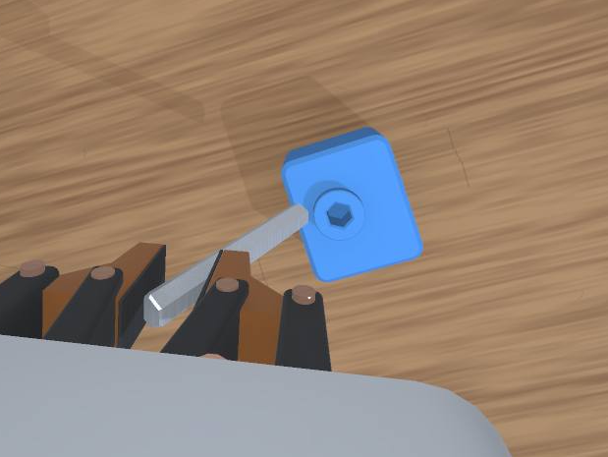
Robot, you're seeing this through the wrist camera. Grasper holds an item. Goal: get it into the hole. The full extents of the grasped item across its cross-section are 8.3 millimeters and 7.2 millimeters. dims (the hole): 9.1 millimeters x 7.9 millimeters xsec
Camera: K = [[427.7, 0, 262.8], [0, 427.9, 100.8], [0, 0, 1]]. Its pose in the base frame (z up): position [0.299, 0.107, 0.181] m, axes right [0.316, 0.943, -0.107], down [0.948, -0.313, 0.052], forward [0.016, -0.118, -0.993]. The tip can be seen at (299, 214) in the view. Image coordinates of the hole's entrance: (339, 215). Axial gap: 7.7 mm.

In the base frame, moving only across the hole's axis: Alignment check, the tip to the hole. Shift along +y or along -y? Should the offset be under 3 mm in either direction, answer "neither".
+y
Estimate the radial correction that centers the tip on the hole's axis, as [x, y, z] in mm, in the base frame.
[6.8, 12.2, 0.0]
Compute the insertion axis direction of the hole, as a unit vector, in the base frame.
[0.00, 0.00, -1.00]
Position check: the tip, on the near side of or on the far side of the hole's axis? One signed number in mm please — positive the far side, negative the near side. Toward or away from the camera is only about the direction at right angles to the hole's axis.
-4
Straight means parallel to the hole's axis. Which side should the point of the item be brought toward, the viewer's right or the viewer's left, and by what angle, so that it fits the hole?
The viewer's left, 30°
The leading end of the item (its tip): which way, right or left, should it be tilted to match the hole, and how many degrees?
Left, 30°
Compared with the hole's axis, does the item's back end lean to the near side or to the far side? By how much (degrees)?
Far side, 3°
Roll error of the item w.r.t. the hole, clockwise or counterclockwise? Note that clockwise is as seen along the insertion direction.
Clockwise
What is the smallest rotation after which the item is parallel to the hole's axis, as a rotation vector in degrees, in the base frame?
[-30, 5, 0]
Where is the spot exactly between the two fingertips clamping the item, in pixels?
(192, 271)
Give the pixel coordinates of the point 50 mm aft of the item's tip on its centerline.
(193, 283)
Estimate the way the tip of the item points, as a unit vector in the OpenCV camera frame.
[0.59, -0.13, 0.80]
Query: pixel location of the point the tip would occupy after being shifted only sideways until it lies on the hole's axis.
(340, 223)
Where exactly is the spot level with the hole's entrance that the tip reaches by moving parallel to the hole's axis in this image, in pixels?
(300, 207)
